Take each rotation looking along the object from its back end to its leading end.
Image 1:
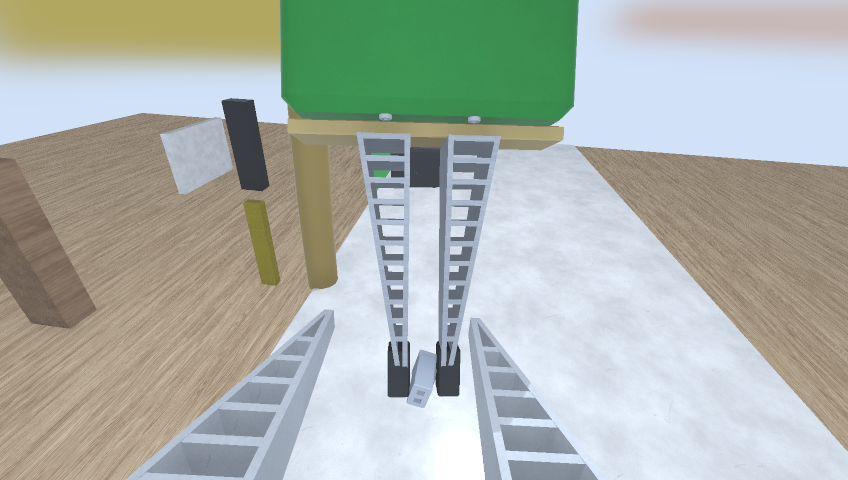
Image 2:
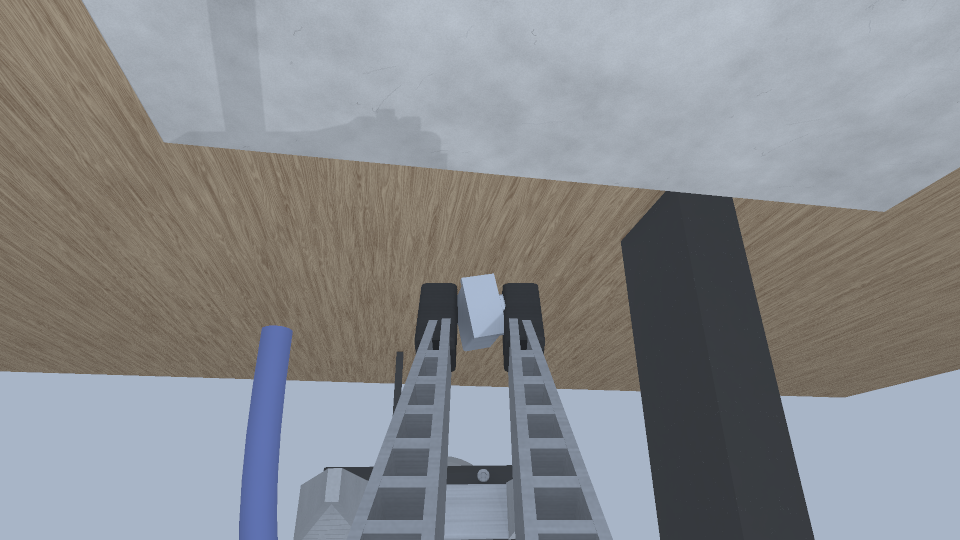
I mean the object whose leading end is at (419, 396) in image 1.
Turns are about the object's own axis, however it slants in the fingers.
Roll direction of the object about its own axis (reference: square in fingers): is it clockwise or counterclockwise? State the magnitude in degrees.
12° counterclockwise
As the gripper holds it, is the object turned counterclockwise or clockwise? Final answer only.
Counterclockwise
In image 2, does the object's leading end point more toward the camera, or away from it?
Away
